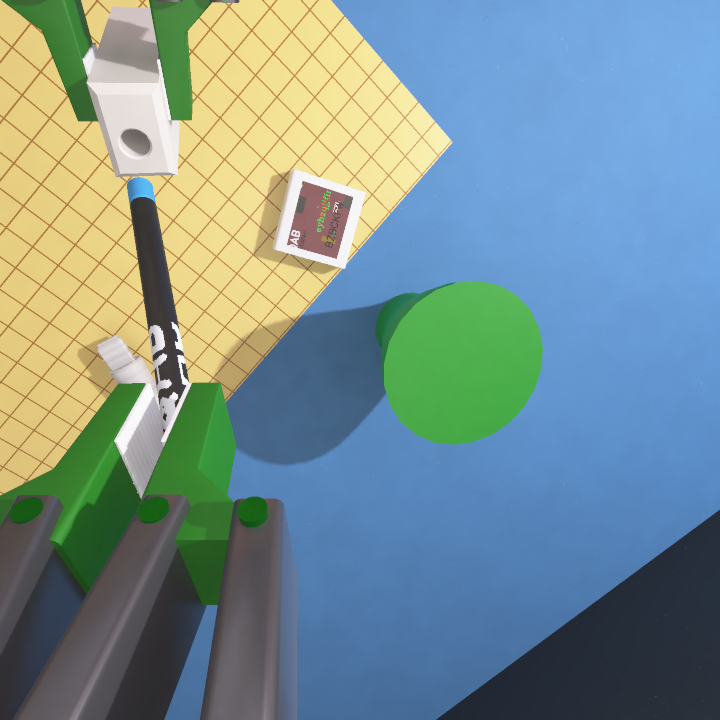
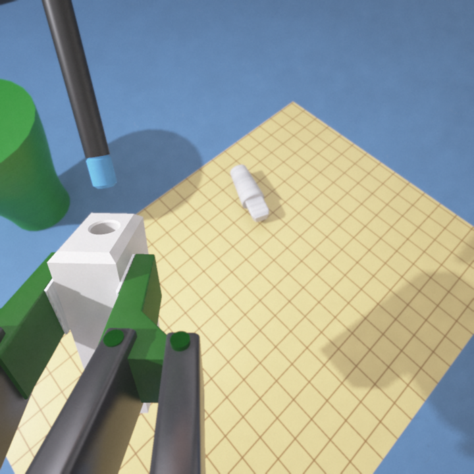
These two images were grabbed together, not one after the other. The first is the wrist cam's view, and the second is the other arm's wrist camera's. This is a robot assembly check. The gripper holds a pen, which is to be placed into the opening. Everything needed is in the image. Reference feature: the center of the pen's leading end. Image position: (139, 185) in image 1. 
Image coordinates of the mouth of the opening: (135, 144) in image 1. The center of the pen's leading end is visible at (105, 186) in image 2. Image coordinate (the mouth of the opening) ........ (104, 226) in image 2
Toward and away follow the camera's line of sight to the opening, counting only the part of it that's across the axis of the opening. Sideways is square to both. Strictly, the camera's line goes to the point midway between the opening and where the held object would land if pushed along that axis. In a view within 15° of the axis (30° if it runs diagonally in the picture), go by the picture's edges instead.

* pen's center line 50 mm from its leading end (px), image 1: (161, 314)
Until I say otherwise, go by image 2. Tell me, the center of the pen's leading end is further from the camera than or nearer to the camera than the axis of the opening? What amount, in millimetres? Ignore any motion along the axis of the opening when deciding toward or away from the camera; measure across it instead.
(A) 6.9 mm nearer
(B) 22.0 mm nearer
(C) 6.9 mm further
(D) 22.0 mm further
C
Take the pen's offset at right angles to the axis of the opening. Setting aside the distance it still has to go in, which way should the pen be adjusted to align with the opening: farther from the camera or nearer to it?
Nearer
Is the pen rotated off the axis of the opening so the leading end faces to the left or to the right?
right
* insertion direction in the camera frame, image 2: [-0.01, 0.86, 0.51]
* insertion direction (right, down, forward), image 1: [-0.21, -0.75, 0.63]
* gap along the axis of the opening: 10.5 mm
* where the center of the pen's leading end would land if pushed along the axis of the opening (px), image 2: (111, 216)
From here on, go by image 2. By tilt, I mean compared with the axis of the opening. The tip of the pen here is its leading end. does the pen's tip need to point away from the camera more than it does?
yes
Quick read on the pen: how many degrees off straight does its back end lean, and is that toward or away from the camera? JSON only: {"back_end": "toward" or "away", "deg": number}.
{"back_end": "away", "deg": 11}
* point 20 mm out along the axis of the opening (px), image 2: (90, 165)
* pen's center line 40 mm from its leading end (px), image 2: (68, 43)
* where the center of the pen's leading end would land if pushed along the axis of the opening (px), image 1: (141, 167)
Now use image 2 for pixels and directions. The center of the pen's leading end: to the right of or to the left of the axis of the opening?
right
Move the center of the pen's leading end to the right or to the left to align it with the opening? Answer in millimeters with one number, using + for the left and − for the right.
3.0
